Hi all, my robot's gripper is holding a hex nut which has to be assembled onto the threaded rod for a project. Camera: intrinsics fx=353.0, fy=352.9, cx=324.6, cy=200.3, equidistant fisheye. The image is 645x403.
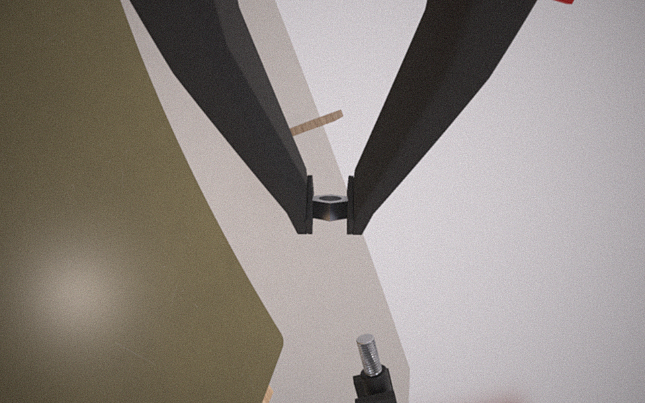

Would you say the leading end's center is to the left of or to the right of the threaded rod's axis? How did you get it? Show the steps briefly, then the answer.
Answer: Leading end at [329, 215], threaded rod at [364, 338]
Gap along the axis ≈ 55.2 mm
Pushed straight on, it lands at [362, 340]
Its miss has a component of 2.8 px to the left
Scale that way ≈ 2.38 px/mm
Offset = 2.8 / 2.38 = 1.2 mm
So: left
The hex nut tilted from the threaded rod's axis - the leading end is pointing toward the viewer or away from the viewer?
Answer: away
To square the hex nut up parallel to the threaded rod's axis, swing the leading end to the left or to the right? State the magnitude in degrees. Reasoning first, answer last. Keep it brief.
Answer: Leading end at [329, 215]
10 mm back along its center line: [330, 189]
If it were straight, that would be at [323, 190]
The difference has a component of 7.0 px to the right
At about 2.72 px/mm, that's 7.0 / 2.72 = 2.6 mm
Its back end leans asin(2.6 / 10) = 15° that way, so its leading end points to the left
So: 15 degrees right
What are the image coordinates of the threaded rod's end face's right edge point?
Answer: [373, 336]
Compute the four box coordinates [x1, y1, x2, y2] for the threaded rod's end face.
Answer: [356, 333, 373, 343]
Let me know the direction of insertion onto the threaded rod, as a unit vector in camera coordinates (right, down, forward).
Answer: [0.25, 0.96, 0.14]
